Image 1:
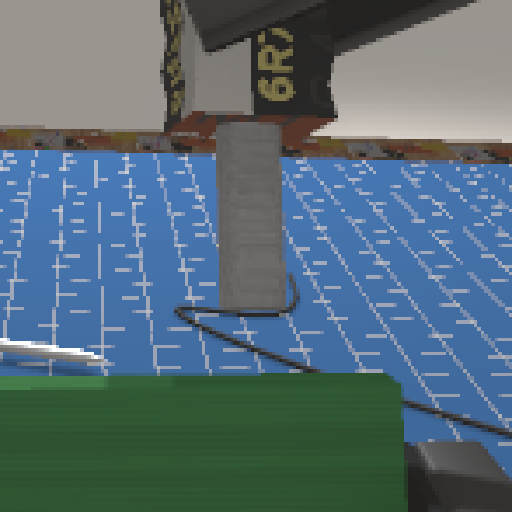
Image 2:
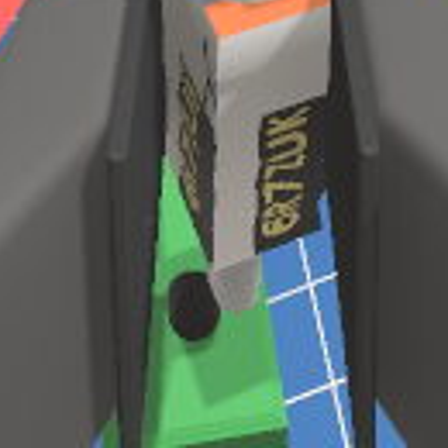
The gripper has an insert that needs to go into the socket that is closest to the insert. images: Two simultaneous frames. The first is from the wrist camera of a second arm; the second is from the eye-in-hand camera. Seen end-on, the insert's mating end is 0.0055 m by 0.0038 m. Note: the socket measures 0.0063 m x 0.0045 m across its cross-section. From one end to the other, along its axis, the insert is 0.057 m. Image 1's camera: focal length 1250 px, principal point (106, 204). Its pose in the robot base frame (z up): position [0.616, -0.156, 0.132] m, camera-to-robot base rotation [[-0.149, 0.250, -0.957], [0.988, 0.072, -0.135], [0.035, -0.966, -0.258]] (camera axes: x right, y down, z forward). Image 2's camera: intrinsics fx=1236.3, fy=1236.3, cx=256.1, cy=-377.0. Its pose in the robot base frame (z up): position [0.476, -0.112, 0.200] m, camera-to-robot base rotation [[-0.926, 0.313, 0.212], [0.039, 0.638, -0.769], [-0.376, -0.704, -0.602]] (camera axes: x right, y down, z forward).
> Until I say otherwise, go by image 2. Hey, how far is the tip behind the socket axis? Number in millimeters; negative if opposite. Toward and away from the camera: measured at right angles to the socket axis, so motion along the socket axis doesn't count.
-1.2

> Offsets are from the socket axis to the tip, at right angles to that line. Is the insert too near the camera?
Yes
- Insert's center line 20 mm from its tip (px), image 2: (238, 142)
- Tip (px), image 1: (253, 308)

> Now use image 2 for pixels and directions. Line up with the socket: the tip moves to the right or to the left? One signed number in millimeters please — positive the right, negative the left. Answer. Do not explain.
-3.5
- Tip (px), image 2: (232, 283)
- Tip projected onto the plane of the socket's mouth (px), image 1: (255, 373)
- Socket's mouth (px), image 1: (241, 373)

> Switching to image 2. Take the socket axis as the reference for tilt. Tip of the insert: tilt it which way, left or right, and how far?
2° to the right

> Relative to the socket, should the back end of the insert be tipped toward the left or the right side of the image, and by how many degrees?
Toward the left side, 2 degrees
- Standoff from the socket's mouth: 5.3 mm
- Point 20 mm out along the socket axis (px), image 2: (185, 172)

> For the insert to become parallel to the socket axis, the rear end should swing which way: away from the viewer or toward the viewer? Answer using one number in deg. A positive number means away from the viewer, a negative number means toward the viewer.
0
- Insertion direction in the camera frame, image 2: [0.00, 0.83, 0.56]

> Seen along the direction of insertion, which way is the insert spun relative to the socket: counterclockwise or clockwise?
It's spun counterclockwise.

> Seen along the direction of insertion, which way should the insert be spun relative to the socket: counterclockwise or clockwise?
It should be spun clockwise.
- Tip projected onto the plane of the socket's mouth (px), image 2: (233, 315)
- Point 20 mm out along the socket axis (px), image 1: (234, 124)
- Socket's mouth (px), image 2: (193, 304)

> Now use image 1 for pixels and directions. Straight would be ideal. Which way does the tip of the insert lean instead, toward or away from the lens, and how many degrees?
Toward the lens, 2°

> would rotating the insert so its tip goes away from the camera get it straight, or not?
yes
